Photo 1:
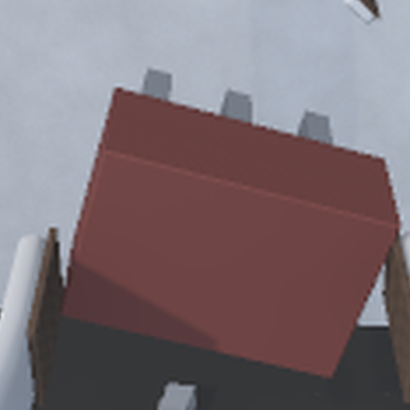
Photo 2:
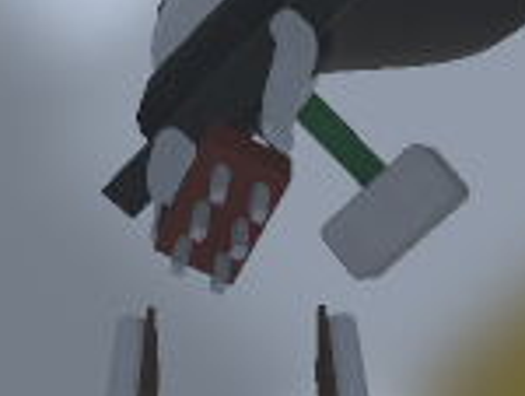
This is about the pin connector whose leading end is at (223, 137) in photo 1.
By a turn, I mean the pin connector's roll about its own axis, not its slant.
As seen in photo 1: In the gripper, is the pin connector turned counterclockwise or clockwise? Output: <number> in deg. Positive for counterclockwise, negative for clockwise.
-17.3
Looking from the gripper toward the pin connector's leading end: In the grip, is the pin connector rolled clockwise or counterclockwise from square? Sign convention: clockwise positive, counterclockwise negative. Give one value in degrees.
+17.3
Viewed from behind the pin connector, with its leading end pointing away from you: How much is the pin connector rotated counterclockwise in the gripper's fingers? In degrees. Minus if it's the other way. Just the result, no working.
-17.3
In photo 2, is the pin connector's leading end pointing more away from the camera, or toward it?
Toward
